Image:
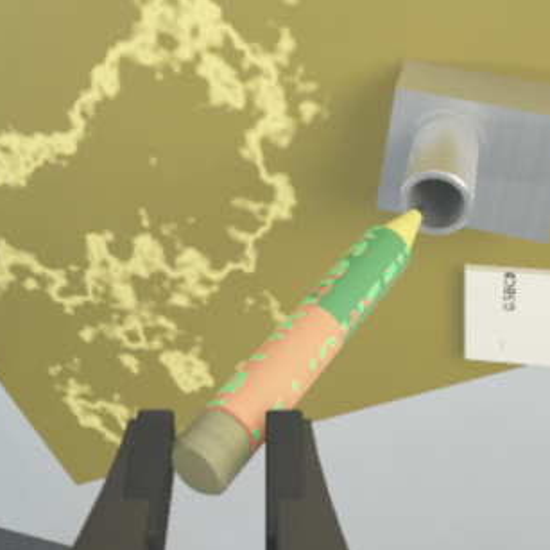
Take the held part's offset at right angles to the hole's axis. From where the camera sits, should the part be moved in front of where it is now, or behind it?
behind
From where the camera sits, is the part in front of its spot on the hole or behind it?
in front
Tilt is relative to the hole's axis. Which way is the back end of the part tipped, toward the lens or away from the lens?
Away from the lens
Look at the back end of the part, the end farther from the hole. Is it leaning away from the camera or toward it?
Away
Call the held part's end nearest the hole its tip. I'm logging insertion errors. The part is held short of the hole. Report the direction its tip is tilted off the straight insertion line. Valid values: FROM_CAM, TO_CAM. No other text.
TO_CAM
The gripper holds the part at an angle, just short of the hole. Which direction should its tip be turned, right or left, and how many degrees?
Left, 17 degrees
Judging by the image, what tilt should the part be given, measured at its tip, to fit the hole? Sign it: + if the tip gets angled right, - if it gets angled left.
-17°
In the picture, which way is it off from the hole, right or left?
left
